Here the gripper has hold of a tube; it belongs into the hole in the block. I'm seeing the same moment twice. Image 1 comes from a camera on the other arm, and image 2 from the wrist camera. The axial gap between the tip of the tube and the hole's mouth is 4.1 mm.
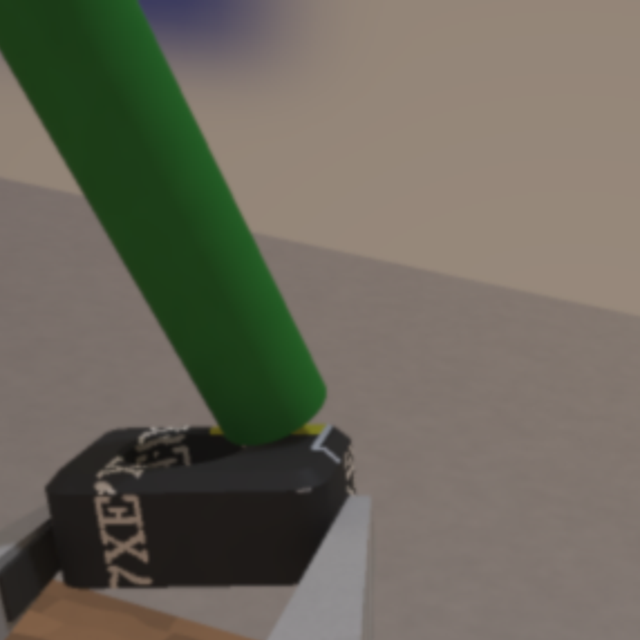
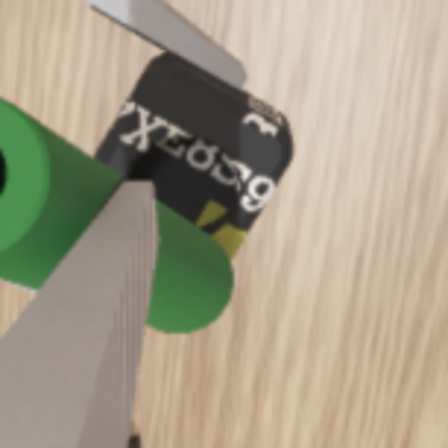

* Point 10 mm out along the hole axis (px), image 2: (181, 203)
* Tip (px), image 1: (274, 408)
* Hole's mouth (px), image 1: (184, 446)

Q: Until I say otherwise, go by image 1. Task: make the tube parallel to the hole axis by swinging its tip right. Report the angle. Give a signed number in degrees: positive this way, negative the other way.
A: -19

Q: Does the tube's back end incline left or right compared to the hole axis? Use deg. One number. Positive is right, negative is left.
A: -19

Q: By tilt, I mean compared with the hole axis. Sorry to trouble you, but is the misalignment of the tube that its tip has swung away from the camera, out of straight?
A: Yes

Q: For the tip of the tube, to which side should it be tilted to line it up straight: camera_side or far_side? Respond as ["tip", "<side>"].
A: ["tip", "camera_side"]
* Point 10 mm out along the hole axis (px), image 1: (175, 386)
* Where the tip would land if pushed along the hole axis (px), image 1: (277, 432)
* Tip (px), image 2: (181, 280)
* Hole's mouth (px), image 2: (183, 190)

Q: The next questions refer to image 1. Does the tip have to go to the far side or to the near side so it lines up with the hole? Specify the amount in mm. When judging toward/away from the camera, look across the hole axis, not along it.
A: 3 mm to the near side

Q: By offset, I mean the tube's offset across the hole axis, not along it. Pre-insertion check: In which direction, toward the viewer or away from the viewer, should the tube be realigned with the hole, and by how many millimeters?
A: Toward the viewer, 3 mm
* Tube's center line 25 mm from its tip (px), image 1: (206, 281)
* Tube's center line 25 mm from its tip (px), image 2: (146, 264)
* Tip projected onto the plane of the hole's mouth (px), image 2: (181, 274)

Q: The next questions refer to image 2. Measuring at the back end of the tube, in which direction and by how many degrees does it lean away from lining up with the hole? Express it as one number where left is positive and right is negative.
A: +10°
